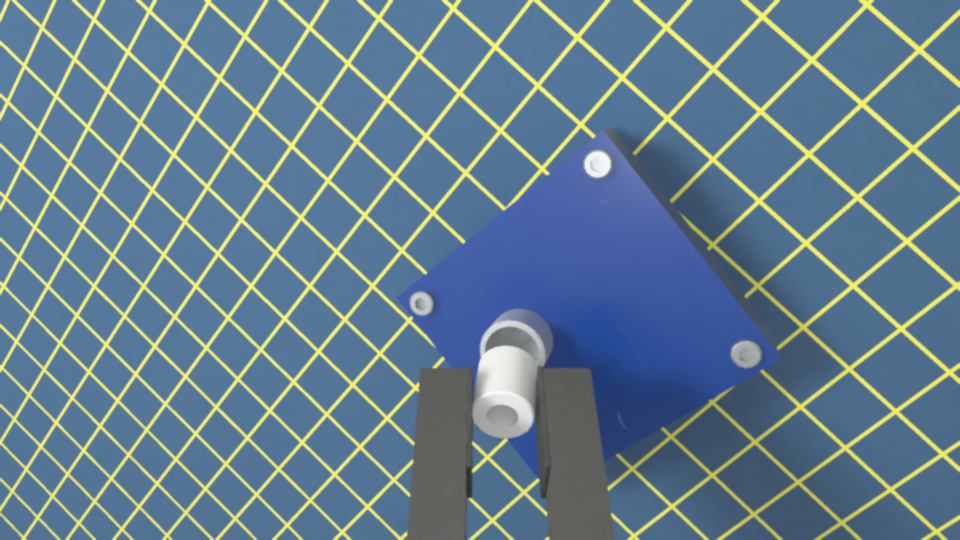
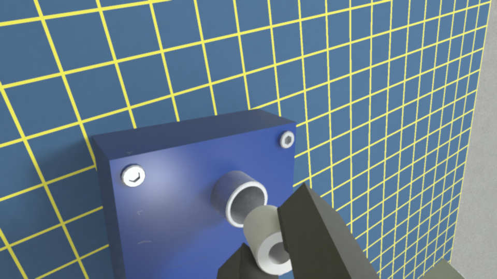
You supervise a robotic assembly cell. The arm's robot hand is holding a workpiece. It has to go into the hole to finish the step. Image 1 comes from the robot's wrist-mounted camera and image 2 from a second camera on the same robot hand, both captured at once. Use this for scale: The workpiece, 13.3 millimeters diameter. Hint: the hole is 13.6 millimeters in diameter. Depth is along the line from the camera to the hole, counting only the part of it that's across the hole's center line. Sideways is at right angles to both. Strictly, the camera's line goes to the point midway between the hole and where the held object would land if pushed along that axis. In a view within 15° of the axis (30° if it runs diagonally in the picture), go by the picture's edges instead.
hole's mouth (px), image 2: (248, 205)
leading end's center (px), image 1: (508, 369)
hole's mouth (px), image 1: (511, 353)
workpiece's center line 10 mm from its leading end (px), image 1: (504, 400)
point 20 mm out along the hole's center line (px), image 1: (489, 385)

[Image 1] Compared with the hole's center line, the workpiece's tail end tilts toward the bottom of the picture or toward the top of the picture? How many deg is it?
down, 18 degrees
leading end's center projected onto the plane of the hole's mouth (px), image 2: (245, 210)

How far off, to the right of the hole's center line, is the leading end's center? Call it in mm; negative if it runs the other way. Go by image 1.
2

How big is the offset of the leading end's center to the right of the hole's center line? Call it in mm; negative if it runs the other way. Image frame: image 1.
2
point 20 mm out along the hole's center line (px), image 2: (288, 236)
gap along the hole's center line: 10 mm
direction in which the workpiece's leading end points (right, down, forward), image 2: [-0.24, -0.25, 0.94]
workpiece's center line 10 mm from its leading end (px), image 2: (274, 243)
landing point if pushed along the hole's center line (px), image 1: (518, 353)
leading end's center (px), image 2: (264, 225)

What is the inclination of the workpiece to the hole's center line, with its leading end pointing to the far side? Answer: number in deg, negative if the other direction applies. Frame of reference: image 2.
17
